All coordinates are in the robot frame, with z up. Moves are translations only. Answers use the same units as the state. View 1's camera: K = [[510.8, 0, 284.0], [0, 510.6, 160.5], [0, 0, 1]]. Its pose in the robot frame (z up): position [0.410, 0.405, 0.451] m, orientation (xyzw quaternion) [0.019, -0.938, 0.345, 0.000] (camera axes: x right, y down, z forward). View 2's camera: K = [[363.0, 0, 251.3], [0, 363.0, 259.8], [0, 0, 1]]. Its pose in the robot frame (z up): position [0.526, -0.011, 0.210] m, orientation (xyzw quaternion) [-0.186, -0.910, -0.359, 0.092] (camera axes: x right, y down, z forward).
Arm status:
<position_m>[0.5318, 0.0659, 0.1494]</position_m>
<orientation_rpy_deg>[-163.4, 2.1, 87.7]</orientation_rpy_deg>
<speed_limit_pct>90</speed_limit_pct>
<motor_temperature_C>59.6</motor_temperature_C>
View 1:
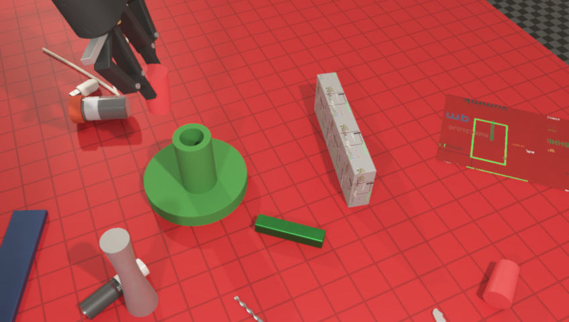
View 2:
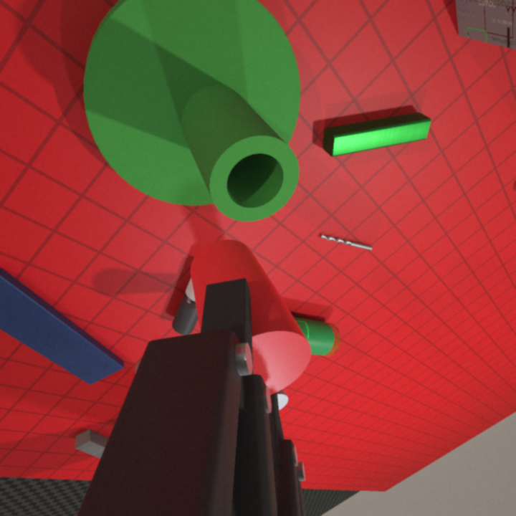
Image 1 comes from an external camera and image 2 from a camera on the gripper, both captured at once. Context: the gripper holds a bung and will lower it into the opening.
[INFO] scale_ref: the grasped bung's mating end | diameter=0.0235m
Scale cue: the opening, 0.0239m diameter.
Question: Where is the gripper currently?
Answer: [0.5318, 0.0659, 0.1494]
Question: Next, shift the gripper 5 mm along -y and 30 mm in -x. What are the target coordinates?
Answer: [0.5018, 0.0609, 0.1494]
